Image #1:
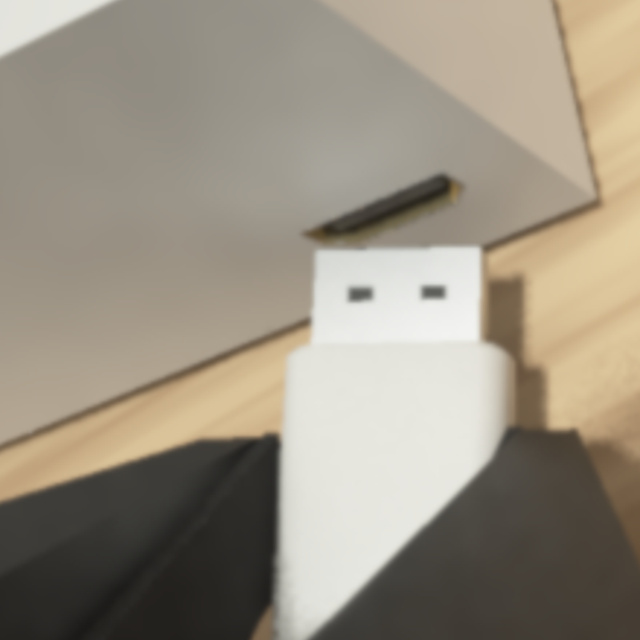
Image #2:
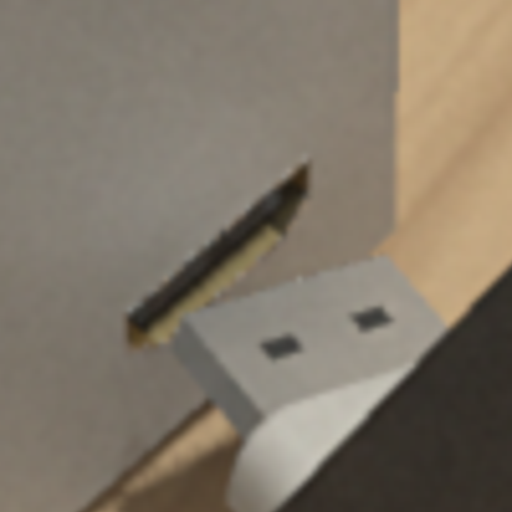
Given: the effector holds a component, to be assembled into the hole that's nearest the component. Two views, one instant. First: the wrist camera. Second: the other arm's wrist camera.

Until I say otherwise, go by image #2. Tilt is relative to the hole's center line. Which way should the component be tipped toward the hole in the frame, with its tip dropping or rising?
dropping

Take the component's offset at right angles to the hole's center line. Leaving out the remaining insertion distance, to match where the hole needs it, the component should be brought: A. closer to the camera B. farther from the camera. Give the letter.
A

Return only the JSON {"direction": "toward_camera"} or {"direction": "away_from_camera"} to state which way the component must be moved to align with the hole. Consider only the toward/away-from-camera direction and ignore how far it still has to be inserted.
{"direction": "toward_camera"}

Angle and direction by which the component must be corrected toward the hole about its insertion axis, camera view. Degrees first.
19° counterclockwise

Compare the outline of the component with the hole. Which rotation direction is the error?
Clockwise

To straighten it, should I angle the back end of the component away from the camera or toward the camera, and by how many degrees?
Away from the camera, 7 degrees
